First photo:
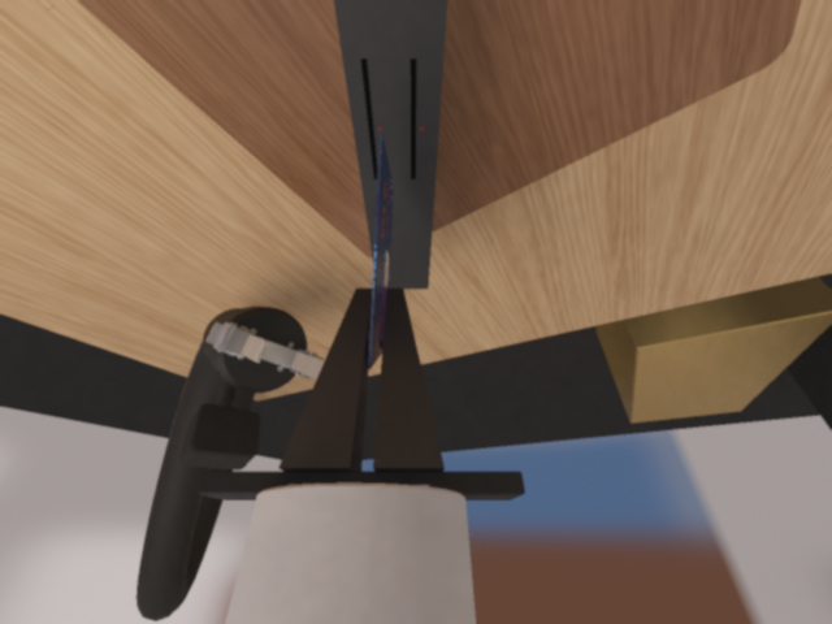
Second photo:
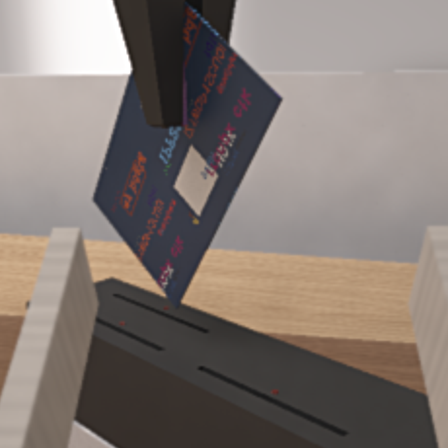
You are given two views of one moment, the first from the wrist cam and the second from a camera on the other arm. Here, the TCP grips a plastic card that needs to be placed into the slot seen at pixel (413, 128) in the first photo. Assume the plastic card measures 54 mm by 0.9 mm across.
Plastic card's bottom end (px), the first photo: (388, 163)
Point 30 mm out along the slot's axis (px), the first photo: (413, 163)
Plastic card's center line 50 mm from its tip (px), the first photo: (382, 276)
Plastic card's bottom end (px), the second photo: (133, 252)
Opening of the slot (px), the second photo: (157, 311)
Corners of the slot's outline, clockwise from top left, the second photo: (111, 295), (116, 293), (210, 331), (205, 333)
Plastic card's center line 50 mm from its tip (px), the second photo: (176, 141)
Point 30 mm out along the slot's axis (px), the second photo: (153, 234)
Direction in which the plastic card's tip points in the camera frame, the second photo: [-0.35, 0.62, 0.70]
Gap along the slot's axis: 26.4 mm
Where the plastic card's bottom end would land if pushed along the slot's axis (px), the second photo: (137, 321)
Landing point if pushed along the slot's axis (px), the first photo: (390, 133)
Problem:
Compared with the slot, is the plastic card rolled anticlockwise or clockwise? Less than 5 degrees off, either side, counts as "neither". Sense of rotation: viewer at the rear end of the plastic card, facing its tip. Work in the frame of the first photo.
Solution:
neither
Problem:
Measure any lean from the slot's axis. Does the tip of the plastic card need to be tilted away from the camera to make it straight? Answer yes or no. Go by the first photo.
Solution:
yes
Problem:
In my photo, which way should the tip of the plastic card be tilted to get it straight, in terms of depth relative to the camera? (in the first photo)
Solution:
Away from the camera
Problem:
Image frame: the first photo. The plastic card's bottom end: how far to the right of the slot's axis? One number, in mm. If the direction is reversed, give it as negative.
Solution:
-11.1
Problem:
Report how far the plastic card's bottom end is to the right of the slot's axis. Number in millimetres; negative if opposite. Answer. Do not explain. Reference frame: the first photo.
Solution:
-11.1
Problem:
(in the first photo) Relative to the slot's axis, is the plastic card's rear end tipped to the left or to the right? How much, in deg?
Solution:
Left, 1 degree
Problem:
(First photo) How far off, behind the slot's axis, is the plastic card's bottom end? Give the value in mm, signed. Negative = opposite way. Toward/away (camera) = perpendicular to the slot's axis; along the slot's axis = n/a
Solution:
+3.1
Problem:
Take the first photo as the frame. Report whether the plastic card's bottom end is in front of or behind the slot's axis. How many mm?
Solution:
Behind, 3.1 mm
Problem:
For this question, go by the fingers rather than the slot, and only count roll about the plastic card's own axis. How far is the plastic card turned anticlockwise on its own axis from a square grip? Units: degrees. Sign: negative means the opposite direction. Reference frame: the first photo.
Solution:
+1
